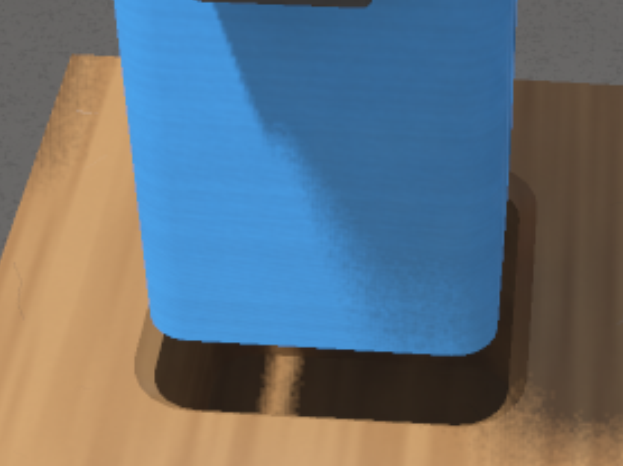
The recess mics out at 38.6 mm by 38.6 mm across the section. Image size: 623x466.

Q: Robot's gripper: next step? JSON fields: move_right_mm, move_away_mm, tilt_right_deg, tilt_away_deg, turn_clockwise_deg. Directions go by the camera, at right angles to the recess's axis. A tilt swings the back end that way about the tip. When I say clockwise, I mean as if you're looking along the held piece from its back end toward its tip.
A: {"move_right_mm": 0.5, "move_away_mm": 0.0, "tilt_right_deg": 0, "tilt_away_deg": 0, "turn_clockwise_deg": 0}
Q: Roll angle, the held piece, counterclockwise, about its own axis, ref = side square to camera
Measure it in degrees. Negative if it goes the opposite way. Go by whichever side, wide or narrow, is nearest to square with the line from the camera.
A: -8
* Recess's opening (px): x=344, y=278
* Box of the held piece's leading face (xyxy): [154, 127, 503, 357]
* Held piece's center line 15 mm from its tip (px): x=335, y=131
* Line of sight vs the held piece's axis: 47°
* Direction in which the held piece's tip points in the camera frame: [-0.03, 0.76, 0.65]
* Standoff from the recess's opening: 6.7 mm
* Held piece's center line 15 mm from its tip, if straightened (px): x=335, y=132
